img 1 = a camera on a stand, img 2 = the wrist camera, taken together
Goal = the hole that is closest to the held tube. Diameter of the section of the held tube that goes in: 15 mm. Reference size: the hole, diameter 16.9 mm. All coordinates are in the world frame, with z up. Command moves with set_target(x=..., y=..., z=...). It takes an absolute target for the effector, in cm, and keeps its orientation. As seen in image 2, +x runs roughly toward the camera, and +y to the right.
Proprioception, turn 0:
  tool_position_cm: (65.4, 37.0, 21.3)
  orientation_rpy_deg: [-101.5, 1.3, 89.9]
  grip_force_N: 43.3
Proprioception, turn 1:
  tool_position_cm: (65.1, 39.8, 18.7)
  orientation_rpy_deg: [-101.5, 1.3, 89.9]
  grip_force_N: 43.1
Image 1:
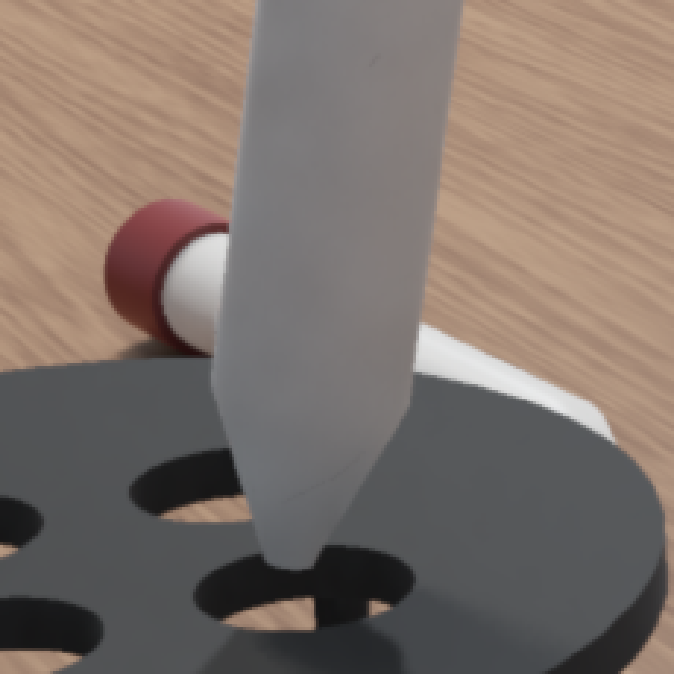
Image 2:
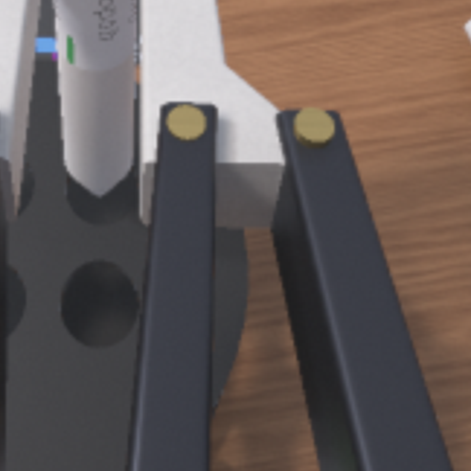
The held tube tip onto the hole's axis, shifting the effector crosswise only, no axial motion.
set_target(x=65.0, y=39.9, z=18.7)
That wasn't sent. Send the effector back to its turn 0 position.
set_target(x=65.4, y=37.0, z=21.3)
